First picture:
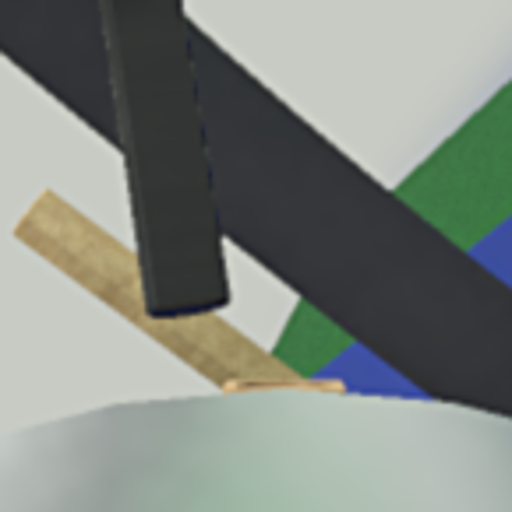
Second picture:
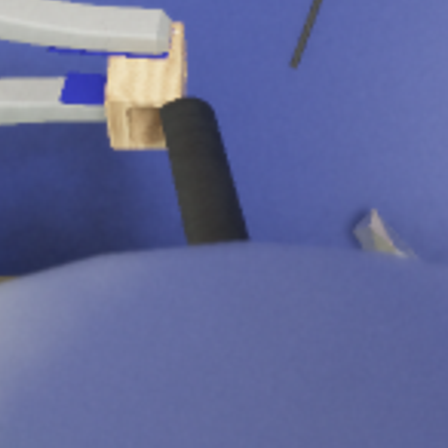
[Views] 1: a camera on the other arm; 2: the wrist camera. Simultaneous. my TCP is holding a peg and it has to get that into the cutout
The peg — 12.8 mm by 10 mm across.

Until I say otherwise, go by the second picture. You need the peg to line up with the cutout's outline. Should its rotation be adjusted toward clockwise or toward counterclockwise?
It should be adjusted toward clockwise.
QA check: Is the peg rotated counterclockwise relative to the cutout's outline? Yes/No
Yes
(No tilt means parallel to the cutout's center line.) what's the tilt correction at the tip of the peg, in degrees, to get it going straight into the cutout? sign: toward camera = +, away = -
+10.8°
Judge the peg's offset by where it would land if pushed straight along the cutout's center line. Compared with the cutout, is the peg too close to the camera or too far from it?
Too close
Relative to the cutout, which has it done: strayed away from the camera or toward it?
toward
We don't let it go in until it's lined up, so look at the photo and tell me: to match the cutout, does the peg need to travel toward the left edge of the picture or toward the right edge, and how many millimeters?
Toward the left edge, 7.9 mm
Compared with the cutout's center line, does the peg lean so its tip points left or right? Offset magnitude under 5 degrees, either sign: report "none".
left
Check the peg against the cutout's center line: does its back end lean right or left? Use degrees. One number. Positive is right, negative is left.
9.6
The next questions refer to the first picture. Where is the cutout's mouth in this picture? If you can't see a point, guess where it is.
(283, 385)
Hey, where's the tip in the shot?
(189, 310)
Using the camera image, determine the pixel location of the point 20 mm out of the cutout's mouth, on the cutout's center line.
(283, 240)
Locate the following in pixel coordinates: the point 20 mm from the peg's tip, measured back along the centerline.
(169, 179)
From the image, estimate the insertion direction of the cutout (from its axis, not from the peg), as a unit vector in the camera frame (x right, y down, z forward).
[0.00, 1.00, -0.09]
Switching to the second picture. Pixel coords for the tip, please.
(183, 120)
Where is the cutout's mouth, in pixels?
(145, 125)
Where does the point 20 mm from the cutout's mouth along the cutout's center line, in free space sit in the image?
(141, 201)
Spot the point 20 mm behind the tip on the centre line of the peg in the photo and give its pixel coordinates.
(200, 189)
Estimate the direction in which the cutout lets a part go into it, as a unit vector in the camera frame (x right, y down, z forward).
[0.01, -0.73, 0.68]
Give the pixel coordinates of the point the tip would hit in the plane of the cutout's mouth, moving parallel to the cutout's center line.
(185, 82)
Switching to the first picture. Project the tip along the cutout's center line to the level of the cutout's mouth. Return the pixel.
(189, 379)
